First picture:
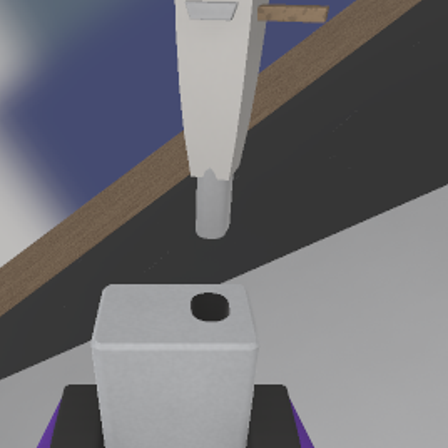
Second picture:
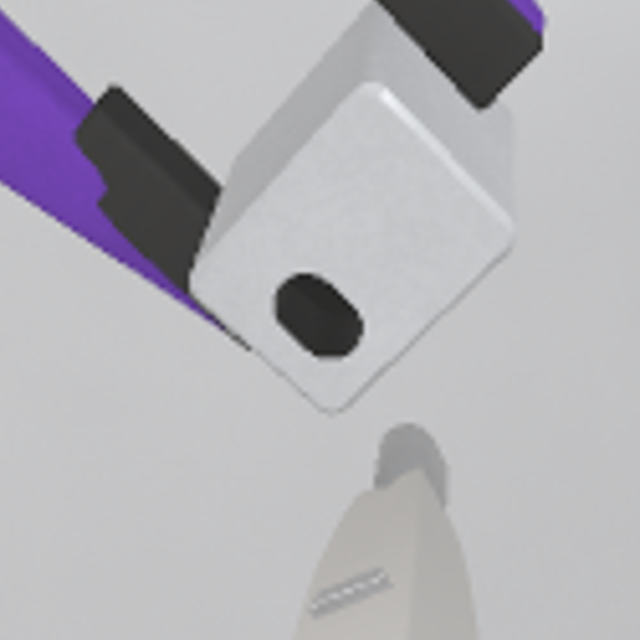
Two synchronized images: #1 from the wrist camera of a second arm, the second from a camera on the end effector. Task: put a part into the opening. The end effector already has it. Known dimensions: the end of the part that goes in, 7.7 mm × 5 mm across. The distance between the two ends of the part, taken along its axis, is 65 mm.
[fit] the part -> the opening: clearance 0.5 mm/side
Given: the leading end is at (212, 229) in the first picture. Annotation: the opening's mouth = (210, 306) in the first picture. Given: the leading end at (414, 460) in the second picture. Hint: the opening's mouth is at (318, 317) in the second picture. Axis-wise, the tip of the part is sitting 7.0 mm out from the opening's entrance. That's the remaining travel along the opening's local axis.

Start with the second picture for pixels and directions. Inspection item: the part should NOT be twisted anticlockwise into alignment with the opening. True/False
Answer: False
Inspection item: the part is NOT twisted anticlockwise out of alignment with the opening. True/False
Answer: True
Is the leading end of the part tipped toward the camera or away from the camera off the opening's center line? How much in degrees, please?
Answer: 1 degree away
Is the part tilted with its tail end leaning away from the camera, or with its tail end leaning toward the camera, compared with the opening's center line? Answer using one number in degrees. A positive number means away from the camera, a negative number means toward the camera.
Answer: -1
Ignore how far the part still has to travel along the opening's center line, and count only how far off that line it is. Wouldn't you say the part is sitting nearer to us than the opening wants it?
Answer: No
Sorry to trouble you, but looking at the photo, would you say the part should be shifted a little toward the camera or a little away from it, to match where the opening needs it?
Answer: toward
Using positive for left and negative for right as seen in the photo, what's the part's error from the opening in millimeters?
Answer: -10 mm
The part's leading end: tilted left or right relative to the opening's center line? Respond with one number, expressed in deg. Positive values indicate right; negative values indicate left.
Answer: +1
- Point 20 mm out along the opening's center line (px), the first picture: (216, 176)
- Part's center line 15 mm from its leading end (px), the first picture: (217, 134)
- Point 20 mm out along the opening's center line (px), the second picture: (295, 425)
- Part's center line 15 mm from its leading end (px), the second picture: (404, 548)
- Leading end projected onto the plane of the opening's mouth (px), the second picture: (417, 422)
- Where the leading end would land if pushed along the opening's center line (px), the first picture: (210, 267)
